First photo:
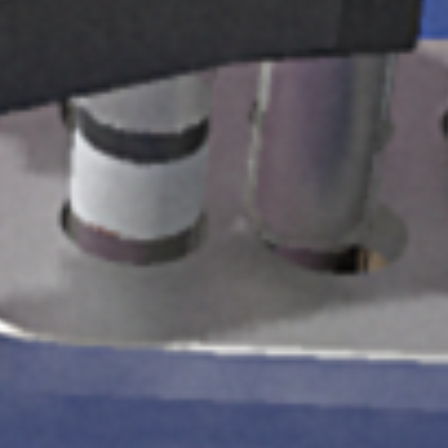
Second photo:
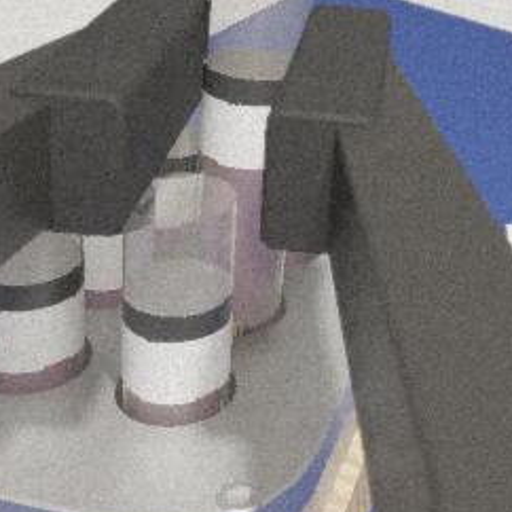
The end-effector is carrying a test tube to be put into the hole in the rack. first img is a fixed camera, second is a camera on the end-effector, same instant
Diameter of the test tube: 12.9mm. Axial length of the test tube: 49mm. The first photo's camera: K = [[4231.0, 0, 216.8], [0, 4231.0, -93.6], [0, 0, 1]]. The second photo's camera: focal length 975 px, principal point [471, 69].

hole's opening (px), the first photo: [334, 231]
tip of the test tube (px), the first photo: [307, 218]
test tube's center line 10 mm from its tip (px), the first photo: [319, 135]
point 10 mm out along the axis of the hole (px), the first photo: [343, 146]
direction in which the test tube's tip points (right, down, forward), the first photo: [-0.10, 0.84, 0.53]
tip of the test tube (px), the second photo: [233, 306]
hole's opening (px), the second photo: [235, 306]
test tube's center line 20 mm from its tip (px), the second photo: [245, 178]
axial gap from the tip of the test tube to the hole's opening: 1.8 mm
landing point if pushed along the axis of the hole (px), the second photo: [232, 317]
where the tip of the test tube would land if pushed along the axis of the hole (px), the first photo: [306, 233]

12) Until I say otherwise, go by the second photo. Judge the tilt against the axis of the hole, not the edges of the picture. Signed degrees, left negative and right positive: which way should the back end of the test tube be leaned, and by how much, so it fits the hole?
-2°

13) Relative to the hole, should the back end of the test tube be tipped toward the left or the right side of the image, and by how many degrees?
Toward the left side, 2 degrees

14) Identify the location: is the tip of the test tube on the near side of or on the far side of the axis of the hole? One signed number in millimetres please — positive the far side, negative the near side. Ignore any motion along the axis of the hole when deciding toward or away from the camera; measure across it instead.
-2.9

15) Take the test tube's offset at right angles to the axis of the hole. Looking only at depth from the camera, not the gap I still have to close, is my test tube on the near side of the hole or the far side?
It's on the near side.

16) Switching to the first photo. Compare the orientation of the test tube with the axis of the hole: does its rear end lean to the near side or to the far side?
near side

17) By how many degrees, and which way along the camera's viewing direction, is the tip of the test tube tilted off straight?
2° away from the camera

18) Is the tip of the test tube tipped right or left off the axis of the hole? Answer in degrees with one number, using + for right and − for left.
-1
